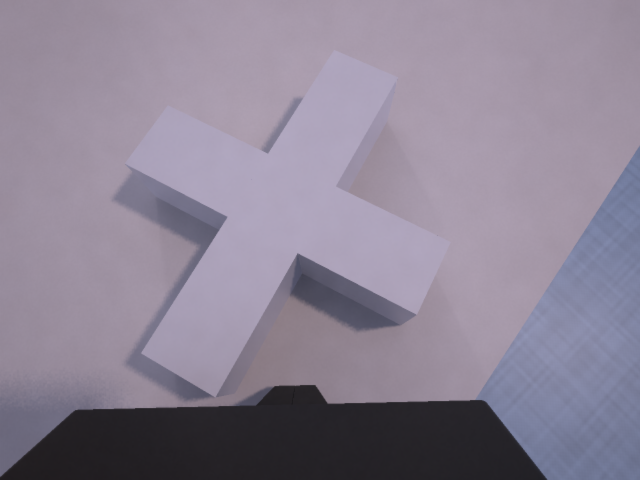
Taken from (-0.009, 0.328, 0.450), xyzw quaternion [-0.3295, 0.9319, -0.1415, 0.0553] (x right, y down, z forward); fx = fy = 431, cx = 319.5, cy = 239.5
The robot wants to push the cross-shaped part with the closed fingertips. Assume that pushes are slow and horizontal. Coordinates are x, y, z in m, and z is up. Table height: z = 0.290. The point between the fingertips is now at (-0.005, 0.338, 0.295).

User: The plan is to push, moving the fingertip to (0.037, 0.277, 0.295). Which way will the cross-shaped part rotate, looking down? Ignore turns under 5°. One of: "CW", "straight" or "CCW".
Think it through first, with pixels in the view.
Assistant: The push goes from (295, 391) to (315, 190).
In the view, it goes mostly up.
The center of mass is at (285, 216). Projected to the push's height, it's at (288, 225).
The push's line passes right of the center of mass.
Pushing up, right of the center of mass, turns it counterclockwise.
Answer: CCW
